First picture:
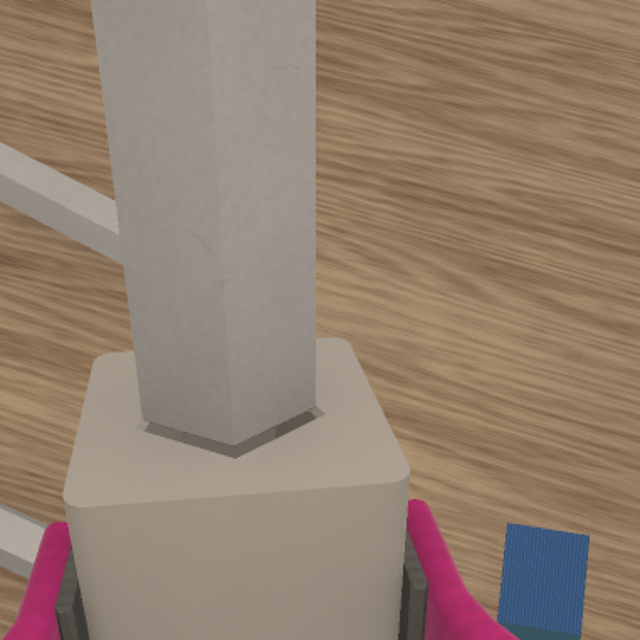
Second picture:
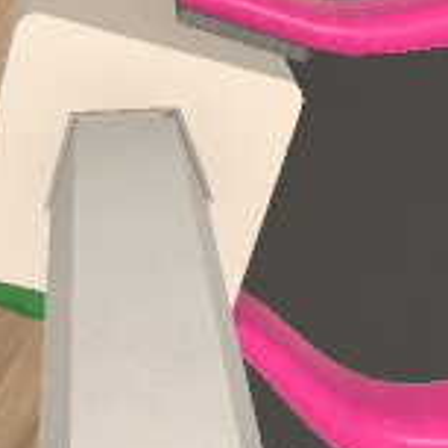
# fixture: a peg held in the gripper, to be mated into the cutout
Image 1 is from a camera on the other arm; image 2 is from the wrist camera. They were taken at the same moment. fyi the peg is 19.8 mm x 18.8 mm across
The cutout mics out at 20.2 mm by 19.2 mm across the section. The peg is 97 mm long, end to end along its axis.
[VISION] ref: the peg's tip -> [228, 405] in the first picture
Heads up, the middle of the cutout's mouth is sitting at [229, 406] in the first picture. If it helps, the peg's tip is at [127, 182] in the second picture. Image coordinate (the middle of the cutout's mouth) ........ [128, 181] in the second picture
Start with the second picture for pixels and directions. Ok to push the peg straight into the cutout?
Yes. It's lined up and straight, so push it straight in.
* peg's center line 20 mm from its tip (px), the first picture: [218, 239]
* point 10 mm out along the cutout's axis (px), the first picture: [224, 328]
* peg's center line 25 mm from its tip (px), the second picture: [134, 265]
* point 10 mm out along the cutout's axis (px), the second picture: [131, 211]
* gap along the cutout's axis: 0.2 mm
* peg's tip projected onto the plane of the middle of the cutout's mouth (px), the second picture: [127, 181]
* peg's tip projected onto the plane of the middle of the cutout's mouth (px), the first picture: [228, 406]
